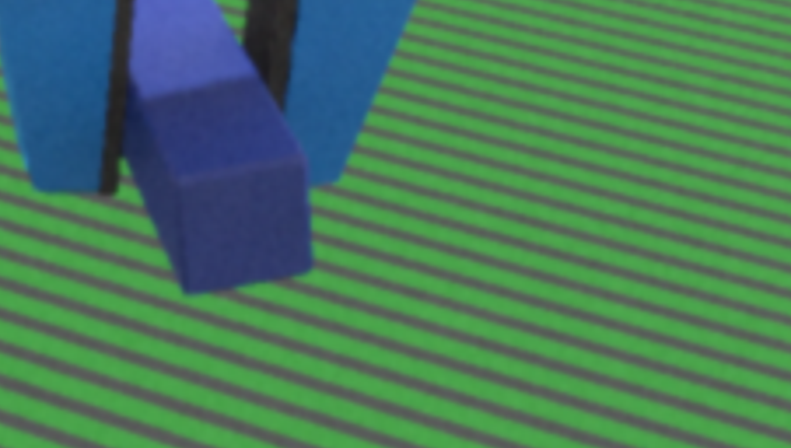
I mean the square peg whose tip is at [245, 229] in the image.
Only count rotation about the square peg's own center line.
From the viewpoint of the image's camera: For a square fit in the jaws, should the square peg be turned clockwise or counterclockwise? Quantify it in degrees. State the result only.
Clockwise, 10°
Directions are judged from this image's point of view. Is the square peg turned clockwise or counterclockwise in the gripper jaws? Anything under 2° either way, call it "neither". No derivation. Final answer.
Counterclockwise
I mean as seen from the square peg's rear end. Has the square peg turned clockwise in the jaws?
Yes
